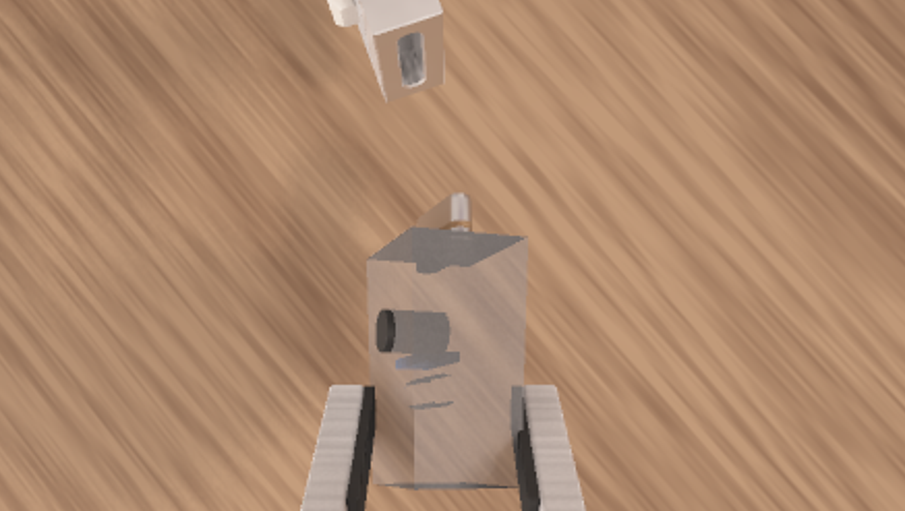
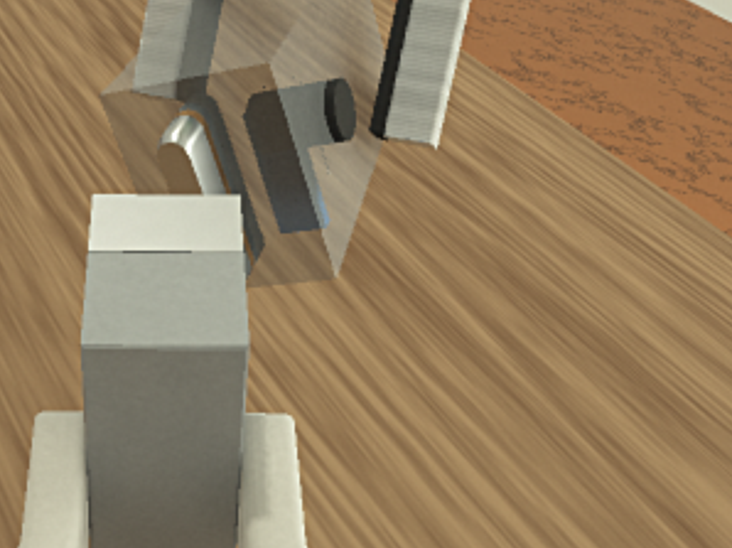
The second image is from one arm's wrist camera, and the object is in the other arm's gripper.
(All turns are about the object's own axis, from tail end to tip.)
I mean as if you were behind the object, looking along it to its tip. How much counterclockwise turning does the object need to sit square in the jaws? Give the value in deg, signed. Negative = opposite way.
20

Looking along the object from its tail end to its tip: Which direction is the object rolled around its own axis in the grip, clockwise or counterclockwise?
Clockwise

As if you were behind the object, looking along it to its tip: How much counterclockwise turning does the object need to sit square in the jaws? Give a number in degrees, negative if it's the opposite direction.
20
